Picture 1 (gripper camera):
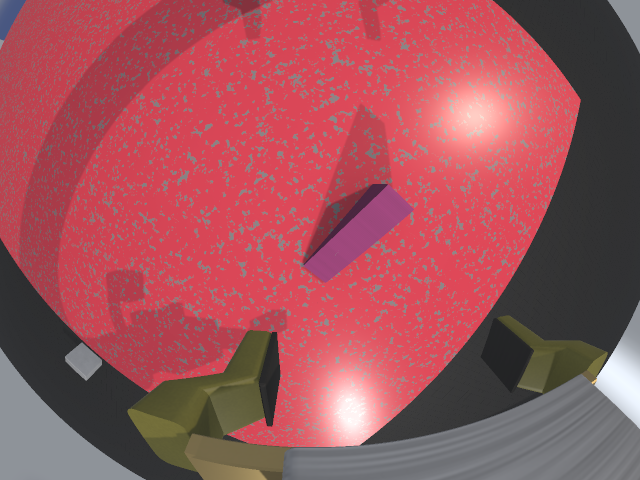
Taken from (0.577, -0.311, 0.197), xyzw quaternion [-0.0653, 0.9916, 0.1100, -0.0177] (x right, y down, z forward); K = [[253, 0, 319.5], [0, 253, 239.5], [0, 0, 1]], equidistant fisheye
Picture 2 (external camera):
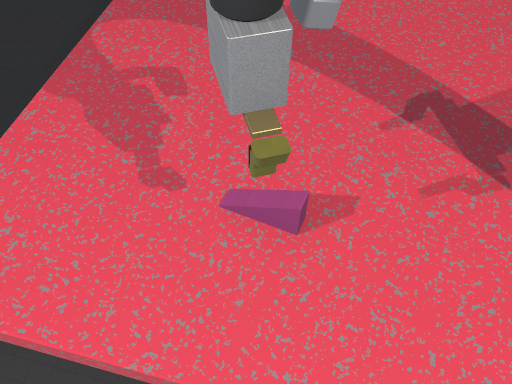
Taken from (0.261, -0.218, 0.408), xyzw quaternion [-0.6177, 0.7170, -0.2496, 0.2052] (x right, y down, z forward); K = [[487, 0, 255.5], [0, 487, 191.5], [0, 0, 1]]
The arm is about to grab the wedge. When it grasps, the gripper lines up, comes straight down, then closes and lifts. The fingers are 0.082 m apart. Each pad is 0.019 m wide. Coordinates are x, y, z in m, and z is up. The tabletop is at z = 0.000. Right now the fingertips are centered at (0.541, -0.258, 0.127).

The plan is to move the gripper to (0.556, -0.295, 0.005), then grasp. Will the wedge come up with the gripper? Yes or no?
No

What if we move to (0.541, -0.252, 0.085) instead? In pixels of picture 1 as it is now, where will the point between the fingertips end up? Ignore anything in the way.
(369, 311)

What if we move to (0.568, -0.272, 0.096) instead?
(324, 277)
